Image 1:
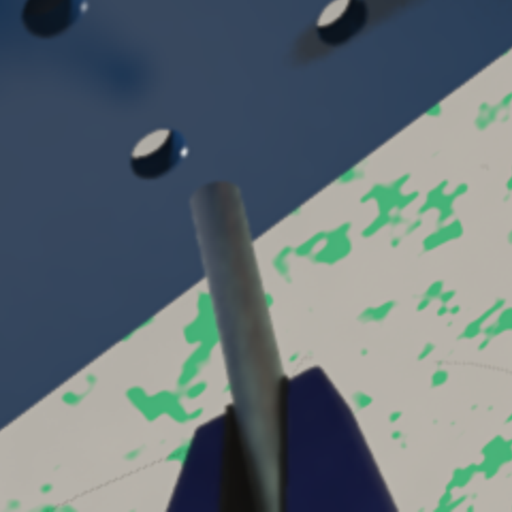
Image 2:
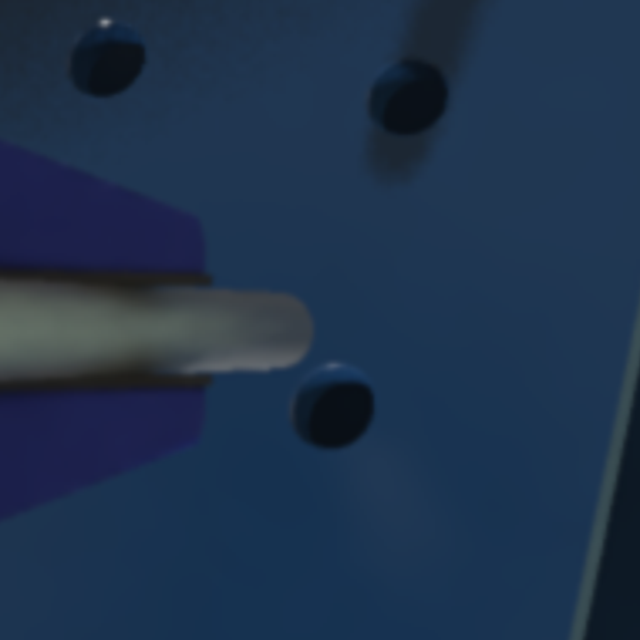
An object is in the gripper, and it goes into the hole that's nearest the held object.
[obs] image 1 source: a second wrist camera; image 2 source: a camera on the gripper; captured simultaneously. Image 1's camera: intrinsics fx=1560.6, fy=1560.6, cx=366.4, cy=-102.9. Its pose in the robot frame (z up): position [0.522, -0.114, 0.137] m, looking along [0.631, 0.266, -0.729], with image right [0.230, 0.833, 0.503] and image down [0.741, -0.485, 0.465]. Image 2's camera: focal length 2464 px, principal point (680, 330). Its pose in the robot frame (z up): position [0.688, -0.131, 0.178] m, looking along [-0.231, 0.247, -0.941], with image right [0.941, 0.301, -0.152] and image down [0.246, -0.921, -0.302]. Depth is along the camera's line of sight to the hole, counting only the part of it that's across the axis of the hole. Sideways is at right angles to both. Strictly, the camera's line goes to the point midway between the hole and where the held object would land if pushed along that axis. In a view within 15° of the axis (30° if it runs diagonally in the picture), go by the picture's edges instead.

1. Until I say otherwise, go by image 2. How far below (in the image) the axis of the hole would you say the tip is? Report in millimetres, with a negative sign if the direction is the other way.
-2.1
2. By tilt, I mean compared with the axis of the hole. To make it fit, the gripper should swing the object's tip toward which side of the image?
Left
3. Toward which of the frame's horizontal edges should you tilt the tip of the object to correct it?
Toward the bottom edge
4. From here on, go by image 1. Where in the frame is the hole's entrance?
(158, 154)
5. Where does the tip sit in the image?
(215, 198)
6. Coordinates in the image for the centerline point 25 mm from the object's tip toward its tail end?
(270, 440)
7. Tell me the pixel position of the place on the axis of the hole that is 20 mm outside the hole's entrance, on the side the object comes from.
(252, 288)
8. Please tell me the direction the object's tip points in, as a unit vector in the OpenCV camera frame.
[-0.25, -0.63, 0.73]
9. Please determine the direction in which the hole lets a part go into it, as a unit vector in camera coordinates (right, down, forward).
[-0.50, -0.46, 0.73]
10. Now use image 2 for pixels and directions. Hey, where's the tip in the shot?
(277, 330)
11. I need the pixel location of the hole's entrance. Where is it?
(332, 406)
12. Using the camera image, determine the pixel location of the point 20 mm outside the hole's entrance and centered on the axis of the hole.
(234, 311)
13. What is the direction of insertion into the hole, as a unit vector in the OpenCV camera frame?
[0.15, 0.30, 0.94]
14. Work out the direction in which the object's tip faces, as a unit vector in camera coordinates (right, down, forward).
[0.17, 0.00, 0.99]
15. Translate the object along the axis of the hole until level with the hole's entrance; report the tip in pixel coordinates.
(323, 375)
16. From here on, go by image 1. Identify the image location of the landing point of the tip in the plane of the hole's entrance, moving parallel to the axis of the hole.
(170, 135)
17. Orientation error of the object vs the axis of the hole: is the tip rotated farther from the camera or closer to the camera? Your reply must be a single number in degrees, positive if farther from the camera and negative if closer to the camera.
-2
